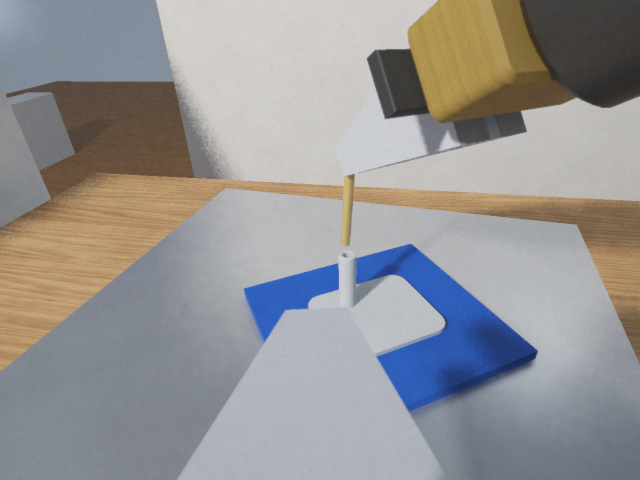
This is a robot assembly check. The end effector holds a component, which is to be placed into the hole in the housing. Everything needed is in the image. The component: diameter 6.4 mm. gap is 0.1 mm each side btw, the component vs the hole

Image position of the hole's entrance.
(347, 254)

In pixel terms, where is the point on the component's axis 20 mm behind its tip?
(346, 216)

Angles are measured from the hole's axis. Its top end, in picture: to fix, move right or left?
left

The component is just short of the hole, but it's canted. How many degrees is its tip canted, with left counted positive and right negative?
+3.2°

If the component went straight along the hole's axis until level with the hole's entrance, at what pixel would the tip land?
(345, 255)

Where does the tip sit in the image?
(345, 243)

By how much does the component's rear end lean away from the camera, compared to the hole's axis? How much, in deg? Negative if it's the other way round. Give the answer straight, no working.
2.3

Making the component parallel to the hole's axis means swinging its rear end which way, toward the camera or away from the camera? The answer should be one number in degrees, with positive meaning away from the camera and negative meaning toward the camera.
-2.3

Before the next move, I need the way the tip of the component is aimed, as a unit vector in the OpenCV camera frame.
[-0.02, 0.86, 0.50]

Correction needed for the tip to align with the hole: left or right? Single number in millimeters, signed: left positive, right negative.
-1.6

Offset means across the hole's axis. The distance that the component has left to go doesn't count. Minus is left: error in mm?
-1.6 mm

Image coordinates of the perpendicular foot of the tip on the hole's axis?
(347, 243)
